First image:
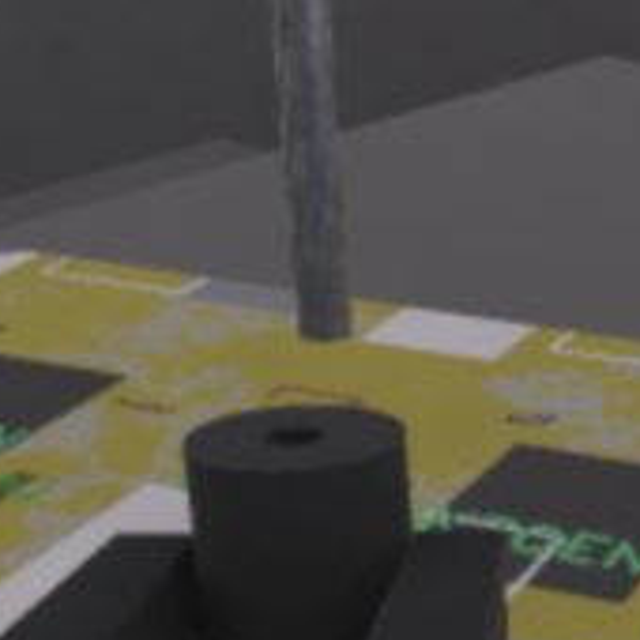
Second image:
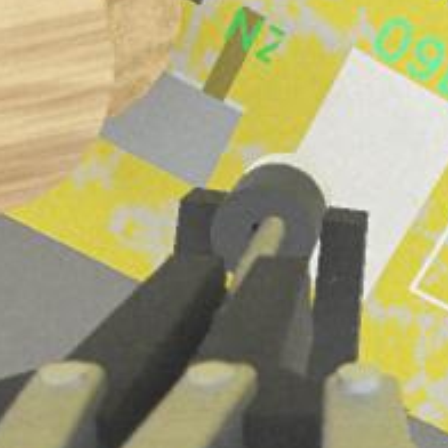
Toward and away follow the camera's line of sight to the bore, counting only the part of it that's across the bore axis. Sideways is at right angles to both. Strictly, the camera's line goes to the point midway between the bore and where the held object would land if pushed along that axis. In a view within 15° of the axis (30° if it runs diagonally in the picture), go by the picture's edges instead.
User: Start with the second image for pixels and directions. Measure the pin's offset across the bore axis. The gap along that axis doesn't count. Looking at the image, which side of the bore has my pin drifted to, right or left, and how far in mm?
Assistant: Right, 0.8 mm
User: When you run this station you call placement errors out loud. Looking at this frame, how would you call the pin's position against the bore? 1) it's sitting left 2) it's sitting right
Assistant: 2
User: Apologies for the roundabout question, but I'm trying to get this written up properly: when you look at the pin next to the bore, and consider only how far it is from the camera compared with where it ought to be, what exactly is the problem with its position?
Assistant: It's too close to the camera
